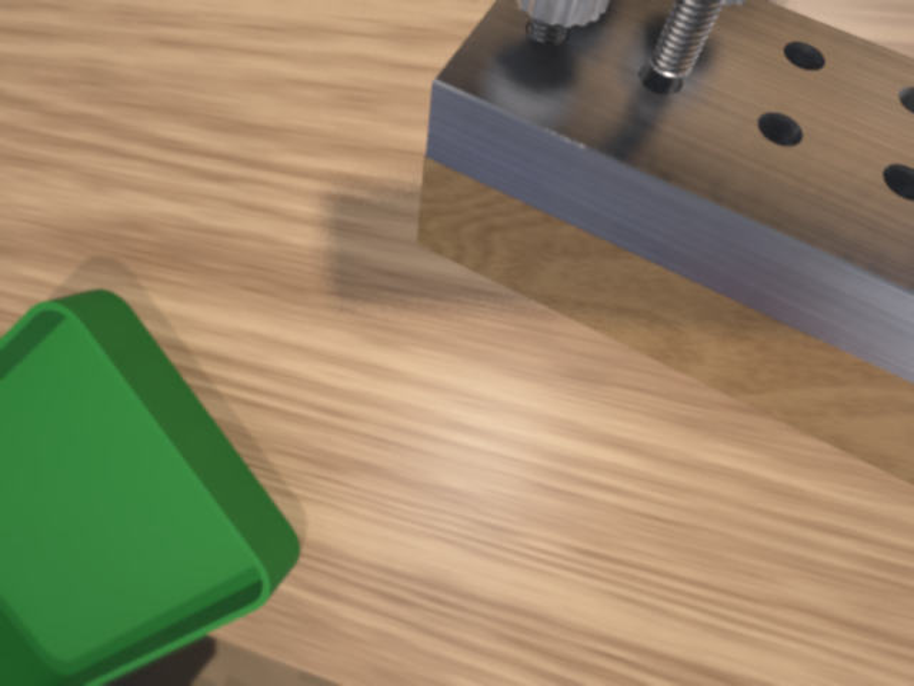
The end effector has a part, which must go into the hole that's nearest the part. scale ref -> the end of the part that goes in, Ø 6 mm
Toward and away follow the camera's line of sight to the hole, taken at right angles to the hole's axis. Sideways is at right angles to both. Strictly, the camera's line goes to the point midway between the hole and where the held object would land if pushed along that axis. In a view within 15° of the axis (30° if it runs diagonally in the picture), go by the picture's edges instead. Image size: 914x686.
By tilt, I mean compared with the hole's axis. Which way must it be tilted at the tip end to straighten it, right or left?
left
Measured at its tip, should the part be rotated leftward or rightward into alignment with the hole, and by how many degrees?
Leftward, 2.6°
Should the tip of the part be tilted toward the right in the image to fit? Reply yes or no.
no
